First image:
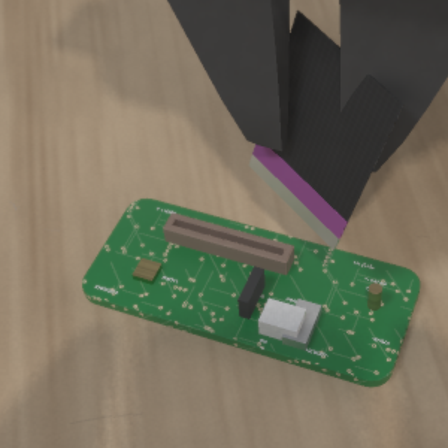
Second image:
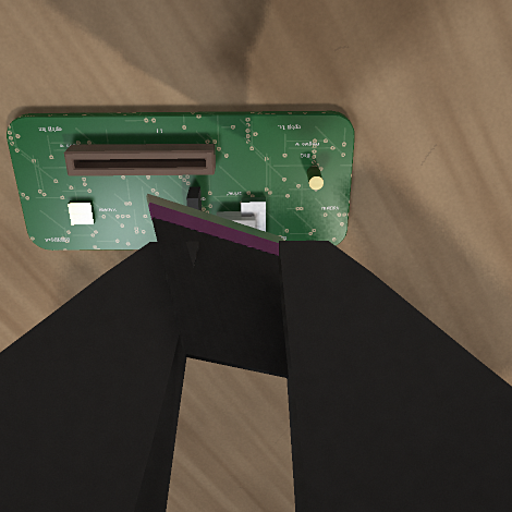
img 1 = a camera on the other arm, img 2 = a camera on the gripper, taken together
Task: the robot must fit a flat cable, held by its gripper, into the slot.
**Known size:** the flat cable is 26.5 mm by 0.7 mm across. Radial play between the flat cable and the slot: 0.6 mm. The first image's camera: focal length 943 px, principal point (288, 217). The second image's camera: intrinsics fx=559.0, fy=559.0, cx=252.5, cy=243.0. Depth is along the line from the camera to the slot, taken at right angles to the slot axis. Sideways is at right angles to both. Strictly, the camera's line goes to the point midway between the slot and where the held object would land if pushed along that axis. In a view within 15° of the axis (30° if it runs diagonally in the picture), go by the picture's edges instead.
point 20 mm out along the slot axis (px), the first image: (221, 177)
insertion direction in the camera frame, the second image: [0.00, -0.46, 0.89]
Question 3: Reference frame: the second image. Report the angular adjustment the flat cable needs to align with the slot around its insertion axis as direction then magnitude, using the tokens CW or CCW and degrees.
CCW 25.5
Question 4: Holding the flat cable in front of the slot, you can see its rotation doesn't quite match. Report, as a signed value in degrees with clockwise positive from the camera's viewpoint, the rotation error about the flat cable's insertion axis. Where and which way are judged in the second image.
+25.5 degrees
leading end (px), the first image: (291, 206)
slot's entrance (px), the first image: (227, 236)
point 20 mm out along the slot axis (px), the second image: (119, 201)
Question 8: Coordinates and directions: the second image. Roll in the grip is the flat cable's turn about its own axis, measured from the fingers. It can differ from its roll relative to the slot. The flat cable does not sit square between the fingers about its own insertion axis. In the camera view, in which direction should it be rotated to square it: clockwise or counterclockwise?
Counterclockwise
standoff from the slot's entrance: 20.4 mm
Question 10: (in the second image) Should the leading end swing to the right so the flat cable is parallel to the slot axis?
yes
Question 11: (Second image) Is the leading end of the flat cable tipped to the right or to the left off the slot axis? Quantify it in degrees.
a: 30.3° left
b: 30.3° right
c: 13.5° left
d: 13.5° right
c
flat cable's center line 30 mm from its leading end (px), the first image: (327, 112)
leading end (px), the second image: (216, 217)
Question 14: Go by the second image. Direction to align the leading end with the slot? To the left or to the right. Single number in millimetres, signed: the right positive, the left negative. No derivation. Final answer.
-17.3
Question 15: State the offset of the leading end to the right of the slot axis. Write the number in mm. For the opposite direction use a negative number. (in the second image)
+17.3
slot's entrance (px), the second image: (139, 163)
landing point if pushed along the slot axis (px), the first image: (292, 265)
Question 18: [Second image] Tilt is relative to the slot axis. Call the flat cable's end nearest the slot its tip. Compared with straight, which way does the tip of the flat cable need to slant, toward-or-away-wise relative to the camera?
Toward the camera
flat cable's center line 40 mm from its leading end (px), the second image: (283, 352)
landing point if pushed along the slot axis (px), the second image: (222, 177)
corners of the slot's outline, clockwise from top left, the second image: (72, 160), (205, 159), (205, 167), (74, 168)
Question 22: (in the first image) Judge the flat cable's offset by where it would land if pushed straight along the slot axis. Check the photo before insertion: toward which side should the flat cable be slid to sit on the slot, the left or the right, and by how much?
The left, 14.5 mm
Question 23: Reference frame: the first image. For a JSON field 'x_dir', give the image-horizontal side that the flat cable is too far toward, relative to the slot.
right
